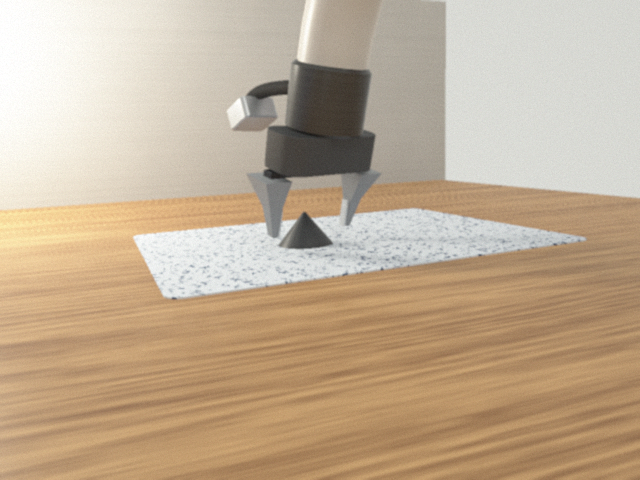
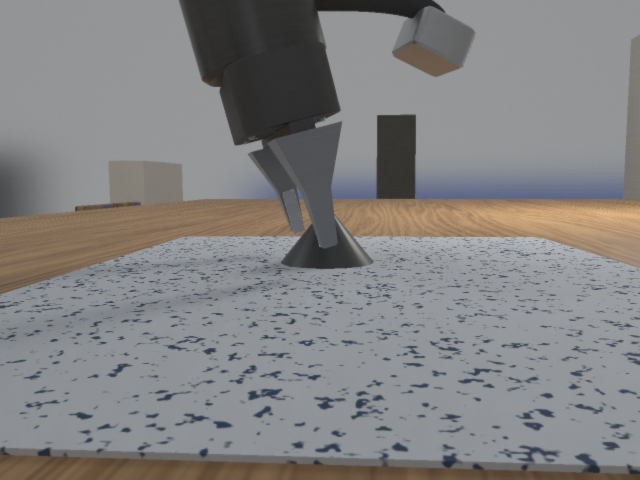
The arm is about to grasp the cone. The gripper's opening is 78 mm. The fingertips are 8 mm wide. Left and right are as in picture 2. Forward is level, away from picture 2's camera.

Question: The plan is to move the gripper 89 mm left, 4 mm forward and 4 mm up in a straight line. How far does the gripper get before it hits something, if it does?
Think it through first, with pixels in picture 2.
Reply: Path of the gripper's tip: [311, 237] to [160, 231]
Height above the table: 14 mm to 18 mm
Nothing is in the way.
Answer: All the way
